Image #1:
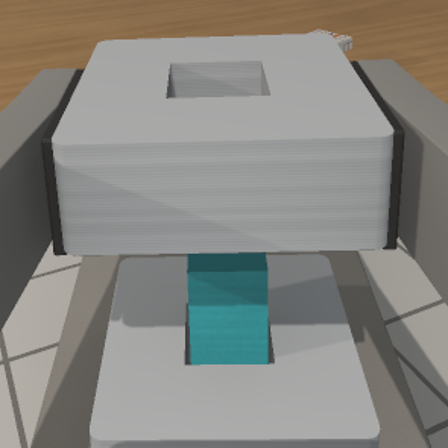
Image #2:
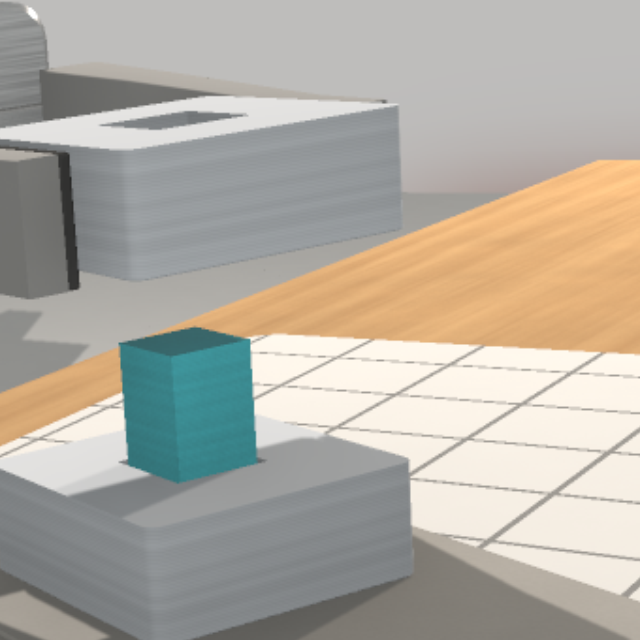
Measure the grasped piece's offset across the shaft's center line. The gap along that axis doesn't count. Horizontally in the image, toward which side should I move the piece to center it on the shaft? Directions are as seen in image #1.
The right.
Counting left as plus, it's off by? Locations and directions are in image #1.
1 mm
